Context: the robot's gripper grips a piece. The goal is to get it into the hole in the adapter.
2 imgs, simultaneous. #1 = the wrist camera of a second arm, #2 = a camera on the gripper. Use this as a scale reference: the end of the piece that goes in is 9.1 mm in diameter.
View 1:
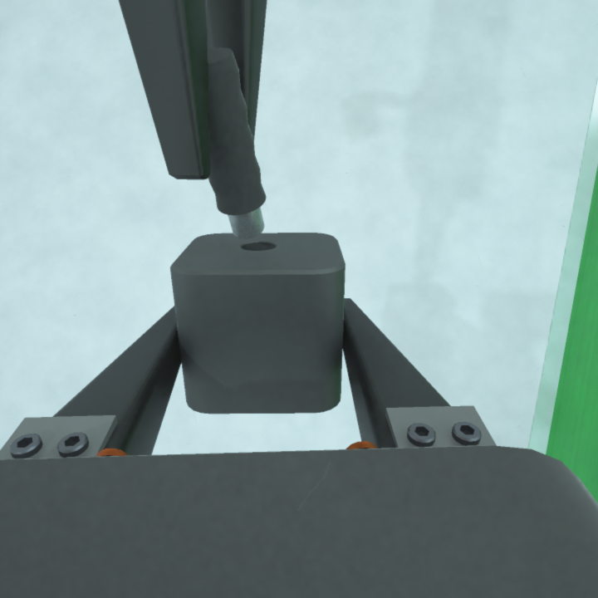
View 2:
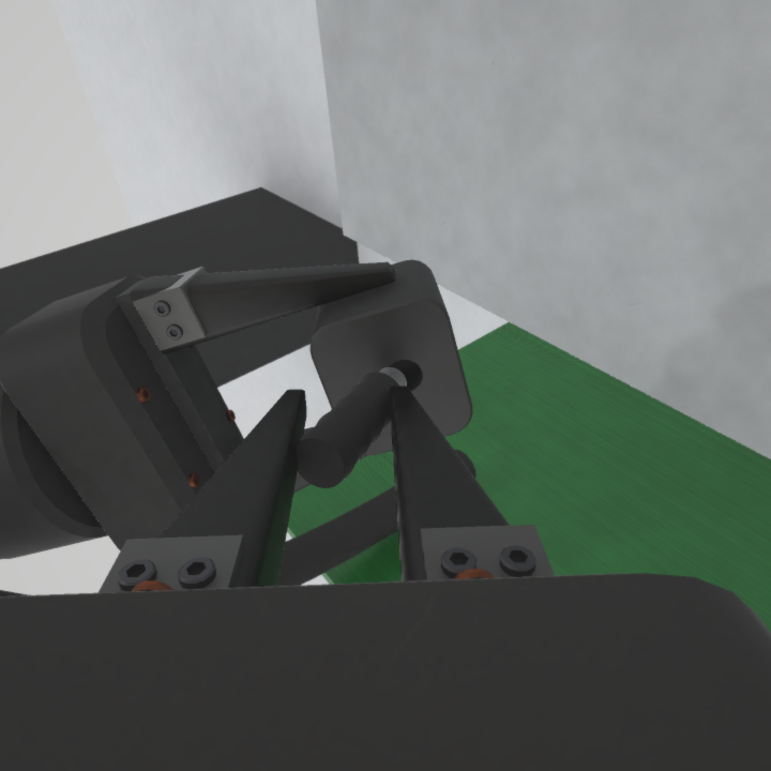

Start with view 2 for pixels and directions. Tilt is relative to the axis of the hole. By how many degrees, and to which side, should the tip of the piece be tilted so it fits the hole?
23° to the left
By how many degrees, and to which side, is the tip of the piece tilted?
23° to the right
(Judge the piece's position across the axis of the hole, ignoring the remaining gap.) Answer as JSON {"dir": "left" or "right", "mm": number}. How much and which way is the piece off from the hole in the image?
{"dir": "left", "mm": 3.6}
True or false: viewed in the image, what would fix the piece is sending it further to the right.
True
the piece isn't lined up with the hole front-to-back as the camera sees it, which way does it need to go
back, away from the camera
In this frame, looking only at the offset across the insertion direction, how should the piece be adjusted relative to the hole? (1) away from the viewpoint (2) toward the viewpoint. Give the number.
1
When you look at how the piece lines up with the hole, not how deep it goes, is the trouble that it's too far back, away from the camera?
No
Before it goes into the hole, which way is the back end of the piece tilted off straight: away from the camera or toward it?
The back end is tilted 4° toward the camera.
